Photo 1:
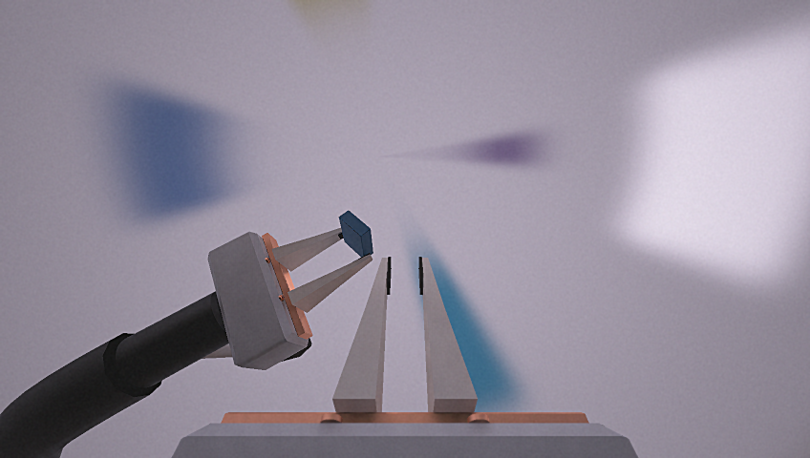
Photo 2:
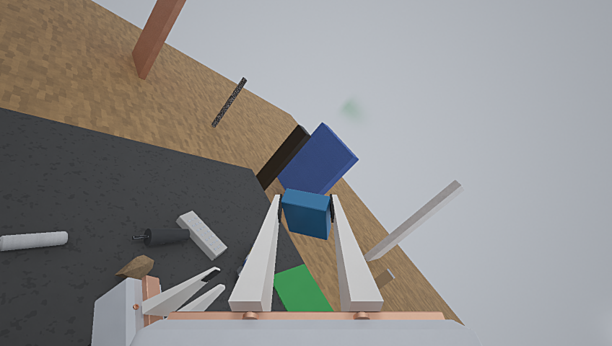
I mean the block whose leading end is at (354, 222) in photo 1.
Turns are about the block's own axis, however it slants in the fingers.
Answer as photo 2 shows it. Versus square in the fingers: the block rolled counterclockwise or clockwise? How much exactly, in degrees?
17.0° clockwise
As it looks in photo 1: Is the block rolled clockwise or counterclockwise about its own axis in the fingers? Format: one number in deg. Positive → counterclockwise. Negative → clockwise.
+17.0
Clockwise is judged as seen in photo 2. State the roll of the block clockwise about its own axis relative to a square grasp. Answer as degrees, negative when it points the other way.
+17.0
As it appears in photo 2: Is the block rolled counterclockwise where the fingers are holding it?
no
